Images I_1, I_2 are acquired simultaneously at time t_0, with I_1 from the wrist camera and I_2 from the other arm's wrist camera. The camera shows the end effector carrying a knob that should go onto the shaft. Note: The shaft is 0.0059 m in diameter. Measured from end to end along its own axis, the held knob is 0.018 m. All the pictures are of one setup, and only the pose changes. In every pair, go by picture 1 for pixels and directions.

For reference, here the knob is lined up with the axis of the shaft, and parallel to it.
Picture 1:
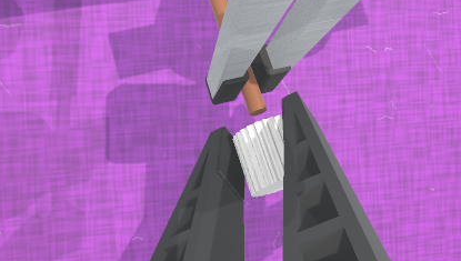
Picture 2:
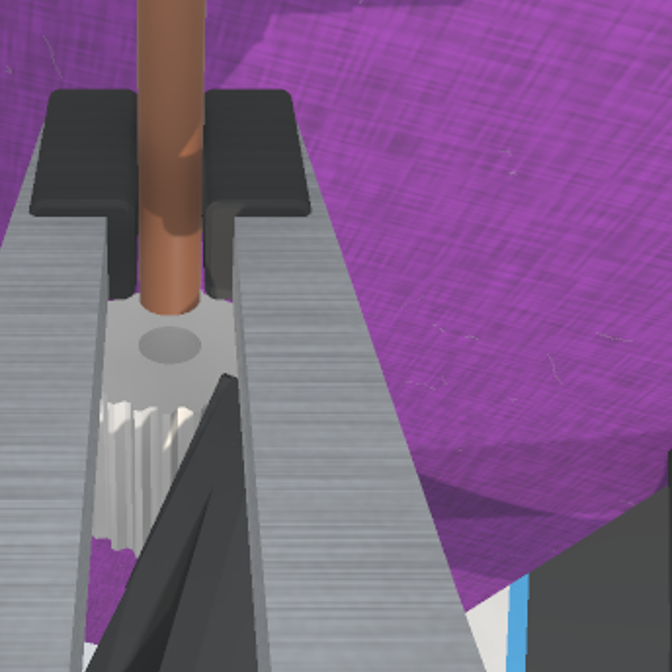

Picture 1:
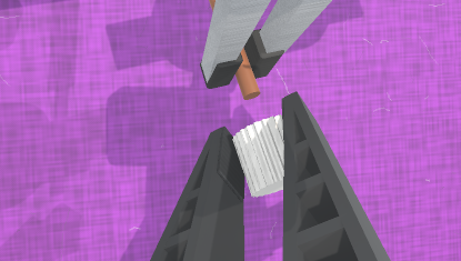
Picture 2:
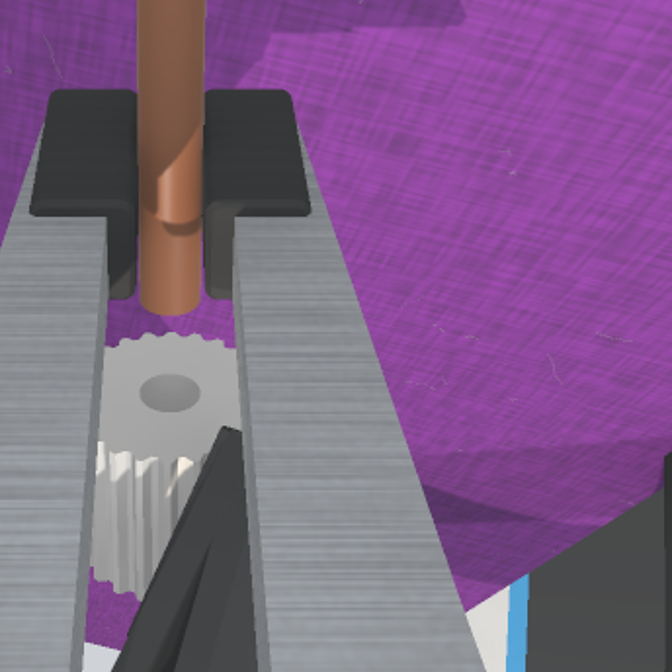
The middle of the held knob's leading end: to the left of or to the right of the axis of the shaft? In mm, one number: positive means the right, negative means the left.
0.0
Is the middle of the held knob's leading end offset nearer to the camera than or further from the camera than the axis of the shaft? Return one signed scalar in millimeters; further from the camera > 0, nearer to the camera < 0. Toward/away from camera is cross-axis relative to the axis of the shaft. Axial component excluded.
0.1
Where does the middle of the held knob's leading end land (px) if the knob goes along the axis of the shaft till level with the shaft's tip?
(252, 95)
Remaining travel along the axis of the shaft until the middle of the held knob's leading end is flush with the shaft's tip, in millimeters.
11.4 mm

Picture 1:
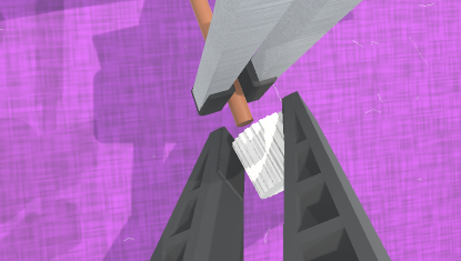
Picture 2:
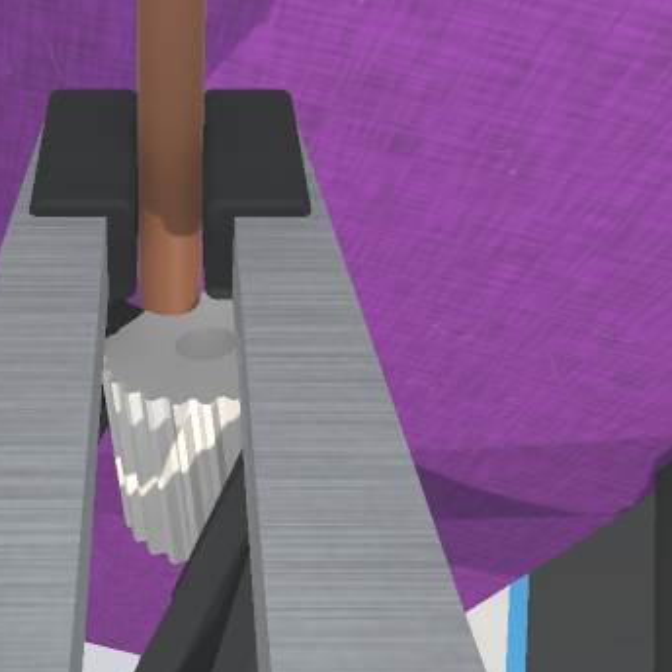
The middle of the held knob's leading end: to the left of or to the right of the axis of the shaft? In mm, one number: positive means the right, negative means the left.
4.0
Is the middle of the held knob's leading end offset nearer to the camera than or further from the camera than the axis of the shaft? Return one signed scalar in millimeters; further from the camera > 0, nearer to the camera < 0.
-0.6
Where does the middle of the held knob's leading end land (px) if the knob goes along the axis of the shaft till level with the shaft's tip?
(256, 118)
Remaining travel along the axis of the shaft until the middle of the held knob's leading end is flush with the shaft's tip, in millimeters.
3.8 mm

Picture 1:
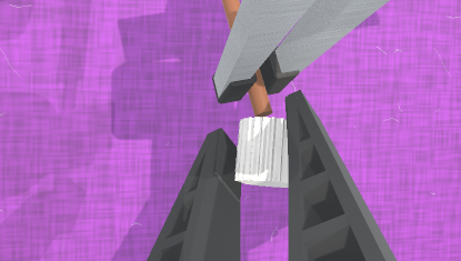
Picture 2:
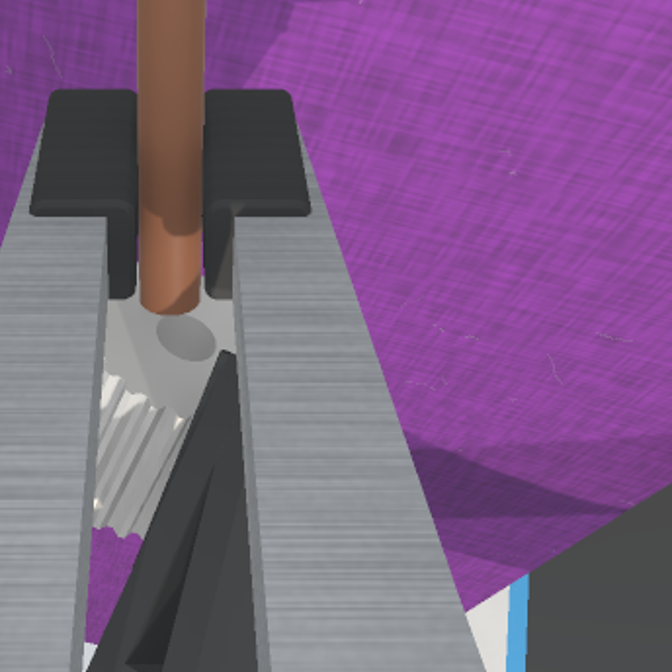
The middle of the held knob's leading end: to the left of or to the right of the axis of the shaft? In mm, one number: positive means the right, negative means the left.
1.9
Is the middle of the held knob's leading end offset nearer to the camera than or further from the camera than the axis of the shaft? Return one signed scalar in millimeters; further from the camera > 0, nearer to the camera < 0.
-0.4
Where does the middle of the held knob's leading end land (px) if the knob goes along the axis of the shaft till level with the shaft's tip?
(269, 112)
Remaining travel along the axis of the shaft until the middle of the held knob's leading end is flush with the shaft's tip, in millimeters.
3.8 mm

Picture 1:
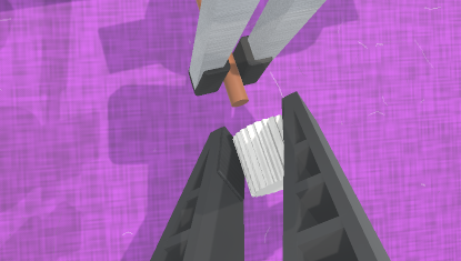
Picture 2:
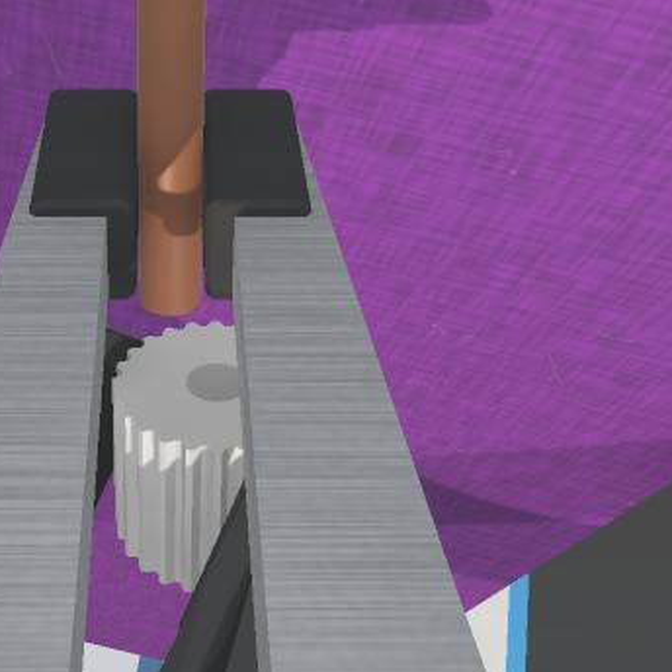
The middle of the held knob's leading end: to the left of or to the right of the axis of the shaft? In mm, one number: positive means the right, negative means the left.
4.5
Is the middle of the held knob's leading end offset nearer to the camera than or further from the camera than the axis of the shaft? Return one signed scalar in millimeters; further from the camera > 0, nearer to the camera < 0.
1.5
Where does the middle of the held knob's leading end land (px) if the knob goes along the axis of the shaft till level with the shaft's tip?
(253, 99)
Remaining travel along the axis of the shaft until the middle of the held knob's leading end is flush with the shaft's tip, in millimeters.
10.0 mm

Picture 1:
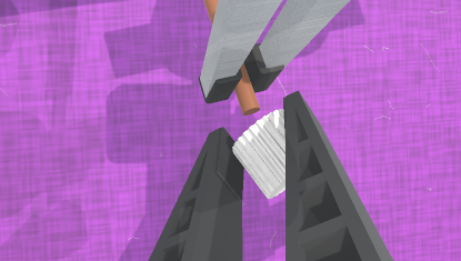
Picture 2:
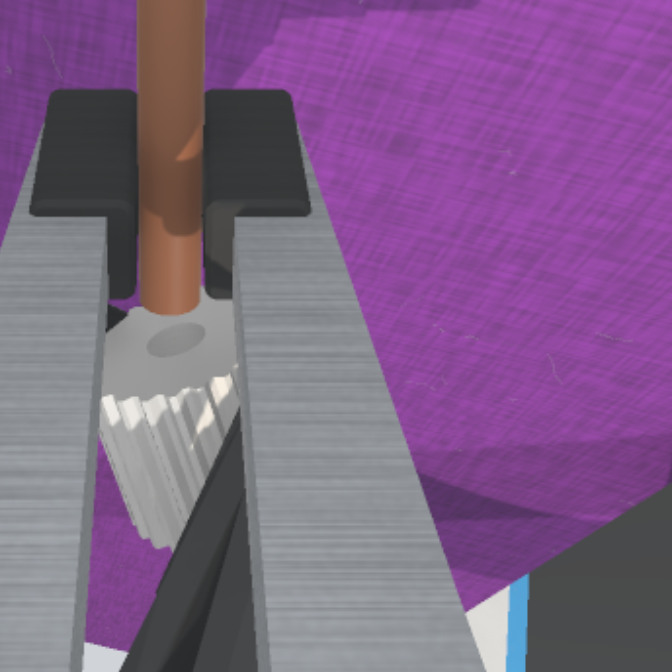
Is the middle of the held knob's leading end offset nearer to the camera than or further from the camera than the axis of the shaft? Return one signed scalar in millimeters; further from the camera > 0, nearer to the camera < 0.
1.9
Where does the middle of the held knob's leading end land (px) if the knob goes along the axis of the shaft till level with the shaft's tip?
(252, 113)
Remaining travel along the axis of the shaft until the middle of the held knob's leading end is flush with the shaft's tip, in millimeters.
6.2 mm
